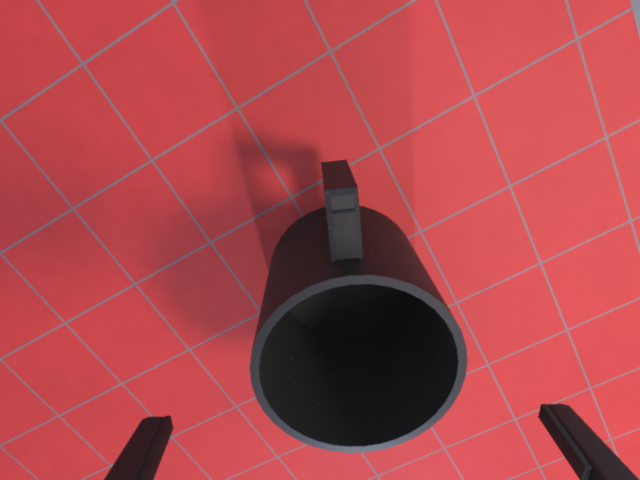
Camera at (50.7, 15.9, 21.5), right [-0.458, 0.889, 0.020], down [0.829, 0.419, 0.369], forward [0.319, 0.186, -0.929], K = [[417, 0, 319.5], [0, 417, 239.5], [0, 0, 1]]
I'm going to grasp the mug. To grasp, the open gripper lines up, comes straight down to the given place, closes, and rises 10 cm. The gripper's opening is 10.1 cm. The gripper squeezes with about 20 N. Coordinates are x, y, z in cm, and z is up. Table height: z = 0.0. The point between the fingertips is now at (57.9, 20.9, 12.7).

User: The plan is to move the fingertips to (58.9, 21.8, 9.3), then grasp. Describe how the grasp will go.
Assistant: The fingers miss it, and close on air.

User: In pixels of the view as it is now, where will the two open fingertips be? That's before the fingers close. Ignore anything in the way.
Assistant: (216, 376) and (494, 367)

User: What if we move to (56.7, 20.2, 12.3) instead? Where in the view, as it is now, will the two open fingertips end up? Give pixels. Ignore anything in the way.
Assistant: (165, 370) and (536, 359)
